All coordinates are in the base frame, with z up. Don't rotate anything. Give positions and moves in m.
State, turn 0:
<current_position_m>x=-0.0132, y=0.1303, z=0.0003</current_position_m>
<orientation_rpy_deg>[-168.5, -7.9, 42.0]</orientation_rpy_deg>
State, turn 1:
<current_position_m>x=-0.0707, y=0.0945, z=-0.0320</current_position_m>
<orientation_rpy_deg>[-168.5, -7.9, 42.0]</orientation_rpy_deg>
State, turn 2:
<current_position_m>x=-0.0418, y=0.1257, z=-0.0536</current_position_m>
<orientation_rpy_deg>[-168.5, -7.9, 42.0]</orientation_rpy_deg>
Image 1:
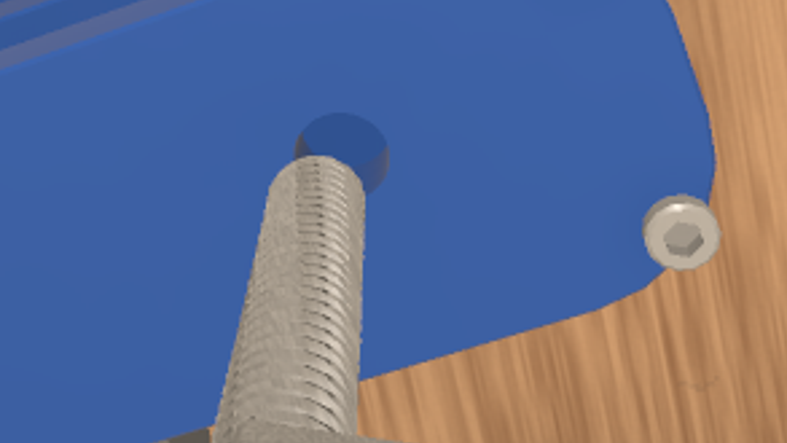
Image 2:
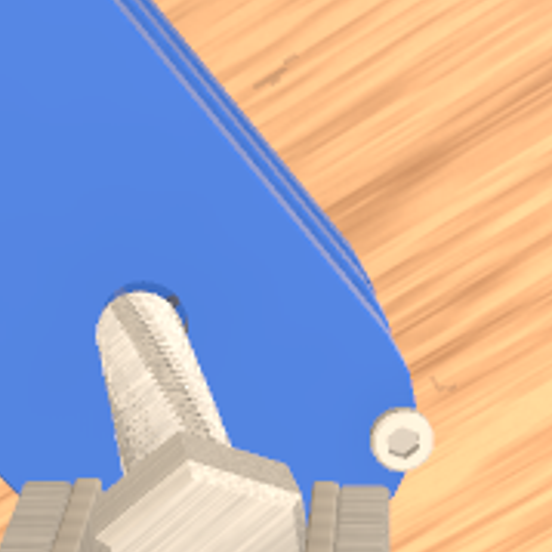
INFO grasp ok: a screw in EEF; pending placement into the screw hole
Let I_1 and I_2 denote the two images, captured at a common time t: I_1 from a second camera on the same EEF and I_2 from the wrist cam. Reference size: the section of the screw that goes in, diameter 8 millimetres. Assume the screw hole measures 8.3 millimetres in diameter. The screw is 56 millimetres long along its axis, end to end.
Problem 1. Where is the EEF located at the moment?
x=-0.0418, y=0.1257, z=-0.0536

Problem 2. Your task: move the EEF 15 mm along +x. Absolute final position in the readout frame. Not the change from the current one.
x=-0.0268, y=0.1257, z=-0.0536
